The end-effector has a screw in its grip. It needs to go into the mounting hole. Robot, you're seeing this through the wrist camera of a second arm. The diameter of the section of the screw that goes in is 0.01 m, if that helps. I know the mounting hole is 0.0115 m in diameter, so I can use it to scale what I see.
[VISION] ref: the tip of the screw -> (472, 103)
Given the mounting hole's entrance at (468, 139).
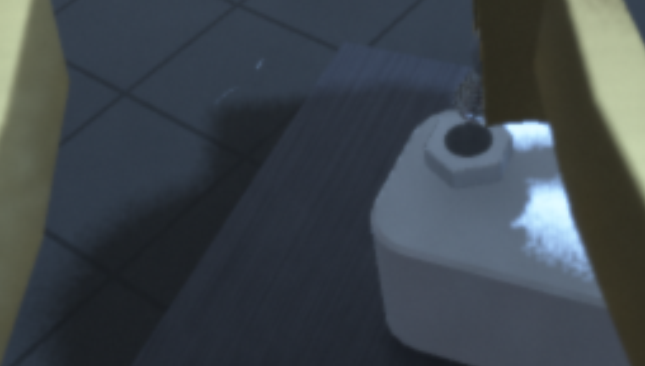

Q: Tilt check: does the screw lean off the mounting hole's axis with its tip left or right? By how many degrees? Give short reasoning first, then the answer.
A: Tip at (472, 103)
10 mm back along its center line: (489, 84)
If it were straight, that would be at (470, 69)
The difference has a component of 18.0 px right
At about 4.7 px/mm, that's 18.0 / 4.7 = 3.8 mm
Its rear end leans asin(3.8 / 10) = 22° that way, so its tip points left
So: Left, 22 deg
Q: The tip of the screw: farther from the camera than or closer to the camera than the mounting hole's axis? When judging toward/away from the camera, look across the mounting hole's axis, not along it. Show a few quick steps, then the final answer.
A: Tip at (472, 103), mounting hole at (468, 139)
Gap along the axis ≈ 14.2 mm
Pushed straight in, it lands at (475, 148)
Its miss has a component of 9.4 px closer to the camera
Scale that way ≈ 3.11 px/mm
Offset = 9.4 / 3.11 = 3.0 mm
So: Closer
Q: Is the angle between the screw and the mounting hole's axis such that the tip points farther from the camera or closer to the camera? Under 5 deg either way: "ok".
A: Farther
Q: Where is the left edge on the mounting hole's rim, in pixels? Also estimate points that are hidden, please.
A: (443, 141)
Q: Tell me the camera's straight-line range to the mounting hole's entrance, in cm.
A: 26.6 cm
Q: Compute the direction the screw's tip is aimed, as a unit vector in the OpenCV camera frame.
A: [-0.31, 0.39, 0.87]
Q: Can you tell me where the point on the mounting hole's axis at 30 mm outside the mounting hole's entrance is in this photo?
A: (461, 40)
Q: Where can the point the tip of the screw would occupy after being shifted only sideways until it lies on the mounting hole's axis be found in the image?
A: (465, 94)
